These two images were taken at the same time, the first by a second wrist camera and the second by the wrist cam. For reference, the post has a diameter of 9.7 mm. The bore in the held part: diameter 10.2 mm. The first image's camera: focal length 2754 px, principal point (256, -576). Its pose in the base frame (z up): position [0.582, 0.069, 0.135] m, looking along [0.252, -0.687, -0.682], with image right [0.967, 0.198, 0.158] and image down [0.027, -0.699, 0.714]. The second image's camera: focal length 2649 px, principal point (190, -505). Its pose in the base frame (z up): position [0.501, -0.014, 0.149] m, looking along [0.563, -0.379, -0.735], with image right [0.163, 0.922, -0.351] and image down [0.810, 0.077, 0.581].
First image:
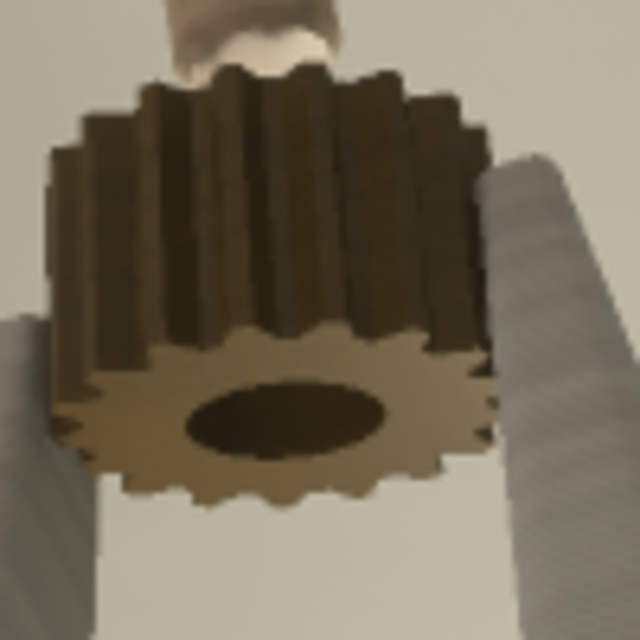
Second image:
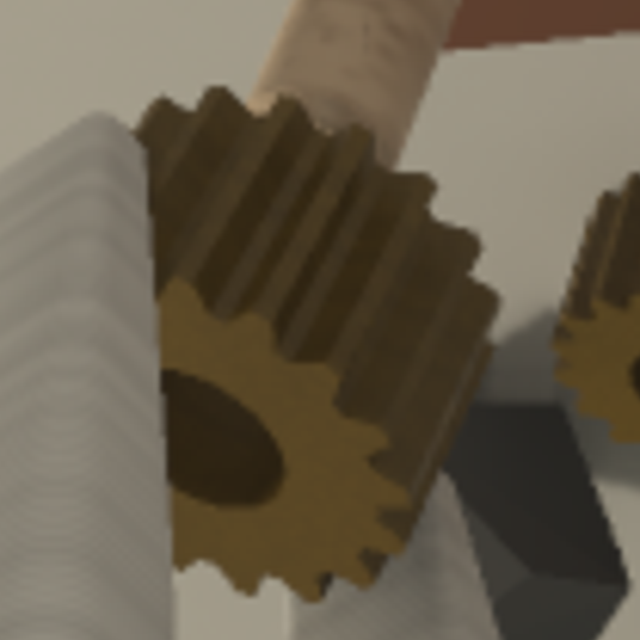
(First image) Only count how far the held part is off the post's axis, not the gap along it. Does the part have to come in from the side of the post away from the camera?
No

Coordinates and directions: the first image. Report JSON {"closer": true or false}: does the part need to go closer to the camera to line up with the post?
{"closer": false}

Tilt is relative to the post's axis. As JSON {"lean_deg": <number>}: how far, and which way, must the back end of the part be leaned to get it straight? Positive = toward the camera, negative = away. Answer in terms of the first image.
{"lean_deg": 2.0}

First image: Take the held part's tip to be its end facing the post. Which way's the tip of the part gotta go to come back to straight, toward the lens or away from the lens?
Away

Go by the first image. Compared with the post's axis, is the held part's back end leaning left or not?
Yes

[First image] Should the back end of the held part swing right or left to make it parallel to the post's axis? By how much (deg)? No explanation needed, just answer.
Right, 5.9 degrees

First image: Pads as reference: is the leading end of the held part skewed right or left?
Right

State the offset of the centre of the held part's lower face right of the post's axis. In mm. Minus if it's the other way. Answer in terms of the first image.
-0.6
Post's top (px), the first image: (260, 65)
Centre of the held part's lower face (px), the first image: (268, 168)
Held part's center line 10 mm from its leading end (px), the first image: (281, 349)
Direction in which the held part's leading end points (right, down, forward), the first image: [-0.06, -0.75, 0.66]
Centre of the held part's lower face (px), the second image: (298, 250)
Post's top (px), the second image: (311, 157)
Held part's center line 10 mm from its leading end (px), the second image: (225, 384)
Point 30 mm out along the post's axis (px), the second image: (124, 610)
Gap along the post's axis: 7.5 mm
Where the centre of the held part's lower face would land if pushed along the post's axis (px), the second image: (339, 150)
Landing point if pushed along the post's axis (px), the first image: (247, 48)

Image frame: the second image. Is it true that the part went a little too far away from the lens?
No

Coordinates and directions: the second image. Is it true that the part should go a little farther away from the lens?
Yes
